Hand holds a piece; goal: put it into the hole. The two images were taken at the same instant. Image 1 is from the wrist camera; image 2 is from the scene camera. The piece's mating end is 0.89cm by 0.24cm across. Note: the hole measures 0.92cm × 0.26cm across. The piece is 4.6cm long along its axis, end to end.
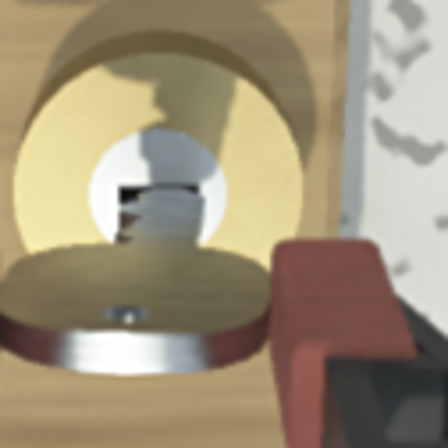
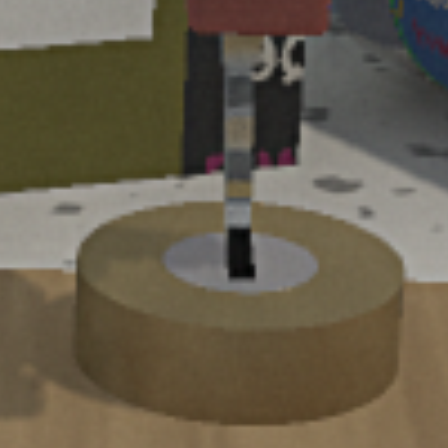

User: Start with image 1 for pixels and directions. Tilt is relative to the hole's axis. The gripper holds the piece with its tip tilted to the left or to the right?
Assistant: The tip is tilted to the right.
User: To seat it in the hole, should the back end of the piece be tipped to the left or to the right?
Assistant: right
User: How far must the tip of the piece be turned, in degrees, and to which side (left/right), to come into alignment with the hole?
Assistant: 5.8 degrees, left
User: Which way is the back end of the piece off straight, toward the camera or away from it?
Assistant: Toward the camera, by 2.9°.
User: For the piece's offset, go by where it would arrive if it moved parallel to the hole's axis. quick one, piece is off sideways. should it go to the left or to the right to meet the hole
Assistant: to the left
